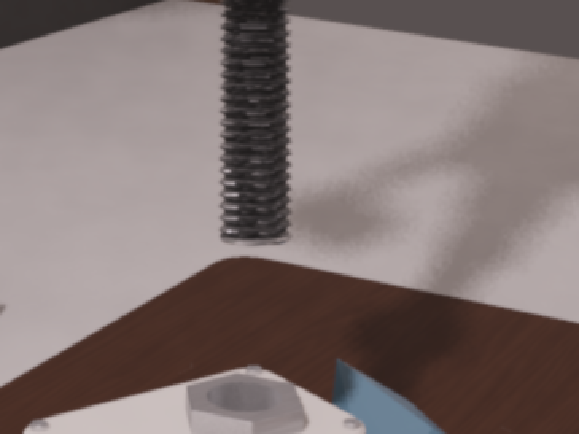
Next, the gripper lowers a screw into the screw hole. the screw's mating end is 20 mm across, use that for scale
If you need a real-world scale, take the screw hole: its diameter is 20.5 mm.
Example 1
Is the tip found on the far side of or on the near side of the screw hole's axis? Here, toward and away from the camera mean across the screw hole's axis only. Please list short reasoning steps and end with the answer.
Tip at (255, 239), screw hole at (244, 396)
Gap along the axis ≈ 43.0 mm
Pushed straight in, it lands at (249, 389)
Its miss has a component of 7.3 px to the far side
Scale that way ≈ 1.46 px/mm
Offset = 7.3 / 1.46 = 5.0 mm
=> far side

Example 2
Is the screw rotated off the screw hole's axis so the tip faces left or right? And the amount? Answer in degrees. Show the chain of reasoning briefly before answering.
Tip at (255, 239)
50 mm back along its center line: (255, 53)
If it were straight, that would be at (261, 58)
The difference has a component of 6.1 px left
At about 3.8 px/mm, that's 6.1 / 3.8 = 1.6 mm
Its top leans asin(1.6 / 50) = 2° that way, so its tip points right
=> 2° right

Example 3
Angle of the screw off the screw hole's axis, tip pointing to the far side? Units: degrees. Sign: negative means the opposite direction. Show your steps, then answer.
Tip at (255, 239)
50 mm back along its center line: (255, 53)
If it were straight, that would be at (261, 58)
The difference has a component of 5.9 px to the far side
At about 0.87 px/mm, that's 5.9 / 0.87 = 6.8 mm
Its top leans asin(6.8 / 50) = 8° that way, so its tip points to the near side
=> -8
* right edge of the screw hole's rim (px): (282, 398)
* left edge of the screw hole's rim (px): (206, 395)
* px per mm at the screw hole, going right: 3.7
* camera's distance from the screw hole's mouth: 54.2 cm
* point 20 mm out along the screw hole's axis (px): (246, 327)
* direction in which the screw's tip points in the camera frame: [0.00, 1.00, 0.10]
